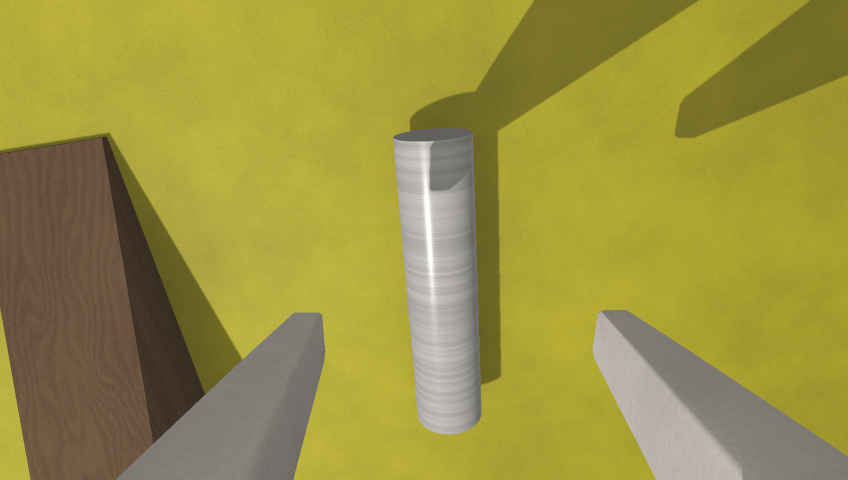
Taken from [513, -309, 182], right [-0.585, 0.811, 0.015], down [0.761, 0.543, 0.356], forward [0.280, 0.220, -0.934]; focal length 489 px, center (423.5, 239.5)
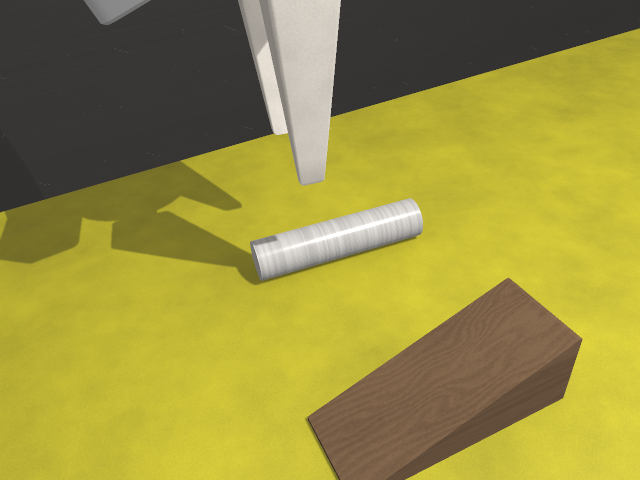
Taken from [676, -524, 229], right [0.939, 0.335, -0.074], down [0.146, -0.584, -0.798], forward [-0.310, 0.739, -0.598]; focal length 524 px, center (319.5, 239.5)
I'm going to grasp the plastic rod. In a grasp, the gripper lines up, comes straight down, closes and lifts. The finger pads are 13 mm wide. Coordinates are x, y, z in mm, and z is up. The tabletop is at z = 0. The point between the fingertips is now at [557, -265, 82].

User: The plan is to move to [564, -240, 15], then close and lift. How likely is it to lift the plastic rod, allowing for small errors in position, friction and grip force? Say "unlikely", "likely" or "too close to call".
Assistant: too close to call

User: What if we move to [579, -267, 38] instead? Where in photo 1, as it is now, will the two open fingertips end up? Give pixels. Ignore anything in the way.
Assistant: [308, 305] and [501, 304]

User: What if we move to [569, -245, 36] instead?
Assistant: [380, 314] and [568, 313]

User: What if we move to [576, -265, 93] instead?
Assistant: [271, 419] and [555, 416]

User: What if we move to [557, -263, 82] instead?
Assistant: [333, 339] and [603, 337]
